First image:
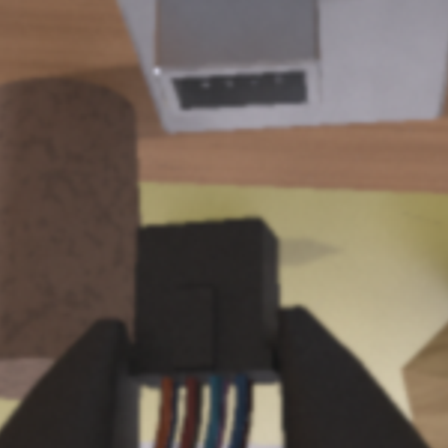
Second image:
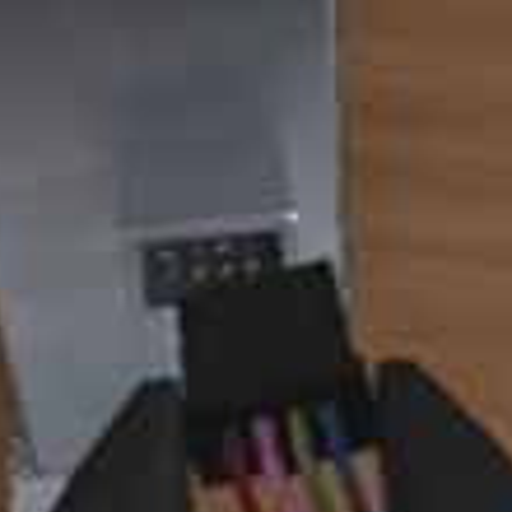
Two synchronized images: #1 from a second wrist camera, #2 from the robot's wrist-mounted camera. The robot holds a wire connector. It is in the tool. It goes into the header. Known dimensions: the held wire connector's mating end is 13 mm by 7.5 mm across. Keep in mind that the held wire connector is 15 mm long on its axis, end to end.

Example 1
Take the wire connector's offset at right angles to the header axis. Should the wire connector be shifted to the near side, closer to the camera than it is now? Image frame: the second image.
No
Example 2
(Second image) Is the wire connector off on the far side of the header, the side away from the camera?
No
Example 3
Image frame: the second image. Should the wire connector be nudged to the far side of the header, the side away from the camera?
Yes
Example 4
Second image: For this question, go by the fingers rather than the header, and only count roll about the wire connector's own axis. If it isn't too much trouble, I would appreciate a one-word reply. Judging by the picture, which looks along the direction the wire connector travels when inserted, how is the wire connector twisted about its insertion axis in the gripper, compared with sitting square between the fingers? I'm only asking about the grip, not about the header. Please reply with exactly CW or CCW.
CCW
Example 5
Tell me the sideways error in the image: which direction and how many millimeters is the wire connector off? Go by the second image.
Right, 4 mm
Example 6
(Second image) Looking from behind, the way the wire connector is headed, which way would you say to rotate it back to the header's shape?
Clockwise.
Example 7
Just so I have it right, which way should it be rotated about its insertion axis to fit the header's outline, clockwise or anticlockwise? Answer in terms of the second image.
Clockwise
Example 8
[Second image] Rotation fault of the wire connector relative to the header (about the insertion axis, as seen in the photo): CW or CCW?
CCW
